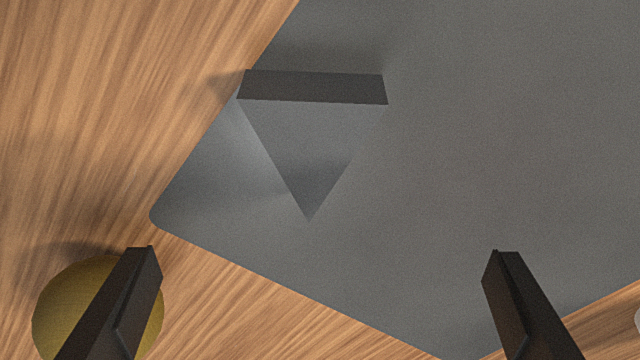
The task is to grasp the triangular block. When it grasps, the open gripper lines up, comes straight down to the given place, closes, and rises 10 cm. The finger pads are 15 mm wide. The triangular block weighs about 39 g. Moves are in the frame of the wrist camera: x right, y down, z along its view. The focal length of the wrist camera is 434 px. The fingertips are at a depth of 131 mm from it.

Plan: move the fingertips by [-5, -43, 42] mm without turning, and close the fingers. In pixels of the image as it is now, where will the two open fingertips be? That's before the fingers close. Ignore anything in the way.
[185, 132] and [432, 135]

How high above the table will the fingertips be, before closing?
19 mm

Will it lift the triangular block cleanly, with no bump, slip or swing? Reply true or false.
true
